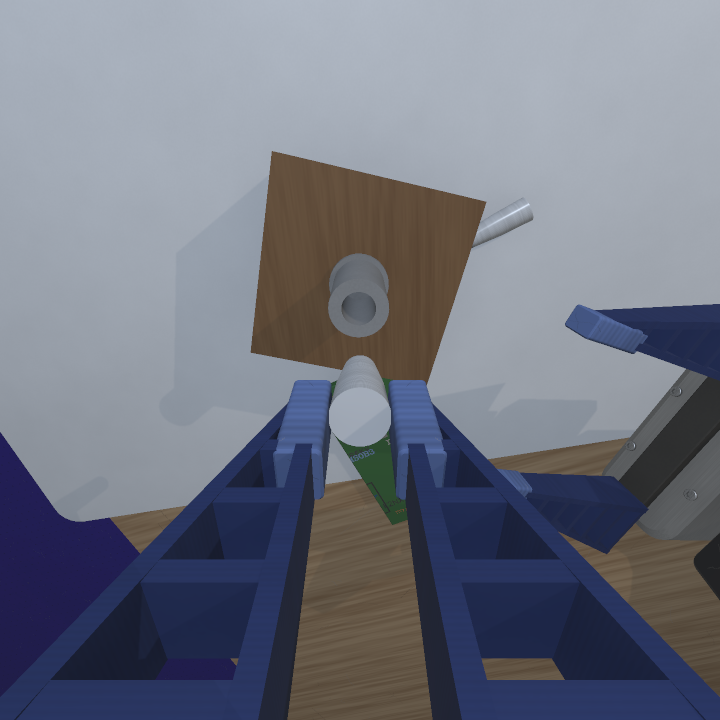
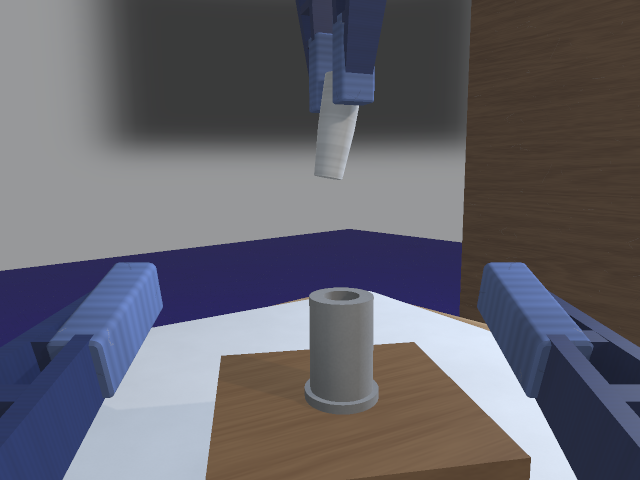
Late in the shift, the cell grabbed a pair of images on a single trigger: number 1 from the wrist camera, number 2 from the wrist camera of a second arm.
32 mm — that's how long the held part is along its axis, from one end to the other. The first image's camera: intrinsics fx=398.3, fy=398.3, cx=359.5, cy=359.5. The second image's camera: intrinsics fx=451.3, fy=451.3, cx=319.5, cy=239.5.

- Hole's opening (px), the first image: x=358, y=309
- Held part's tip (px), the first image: x=359, y=371
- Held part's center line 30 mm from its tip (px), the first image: x=359, y=412
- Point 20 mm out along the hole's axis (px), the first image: x=358, y=328
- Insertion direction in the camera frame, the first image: [0.00, -0.43, 0.90]
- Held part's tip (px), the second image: x=328, y=177
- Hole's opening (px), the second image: x=341, y=295
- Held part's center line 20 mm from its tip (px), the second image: x=338, y=116
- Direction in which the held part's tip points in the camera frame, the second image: [-0.16, 0.98, 0.08]
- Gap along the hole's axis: 40.5 mm
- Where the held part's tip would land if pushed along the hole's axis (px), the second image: x=328, y=297
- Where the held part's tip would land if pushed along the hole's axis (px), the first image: x=359, y=321

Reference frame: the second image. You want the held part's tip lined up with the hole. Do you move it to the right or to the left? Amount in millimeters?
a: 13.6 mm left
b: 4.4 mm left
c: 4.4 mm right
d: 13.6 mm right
c

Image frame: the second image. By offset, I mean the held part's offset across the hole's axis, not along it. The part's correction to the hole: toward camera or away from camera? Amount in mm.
Away from camera, 2.4 mm.

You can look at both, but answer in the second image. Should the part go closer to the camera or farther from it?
Farther

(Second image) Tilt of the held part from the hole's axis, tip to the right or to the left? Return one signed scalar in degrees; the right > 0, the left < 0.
-10

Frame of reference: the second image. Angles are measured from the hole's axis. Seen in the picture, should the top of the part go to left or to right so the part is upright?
left

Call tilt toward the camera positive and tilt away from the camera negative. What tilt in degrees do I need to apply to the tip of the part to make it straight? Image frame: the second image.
-4°

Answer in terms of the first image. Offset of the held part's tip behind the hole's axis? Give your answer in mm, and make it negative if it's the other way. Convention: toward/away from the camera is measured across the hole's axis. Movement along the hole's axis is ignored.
5.0

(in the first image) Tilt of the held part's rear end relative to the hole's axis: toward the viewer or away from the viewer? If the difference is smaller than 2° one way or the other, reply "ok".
Toward

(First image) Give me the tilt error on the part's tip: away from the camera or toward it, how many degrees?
Away from the camera, 11°
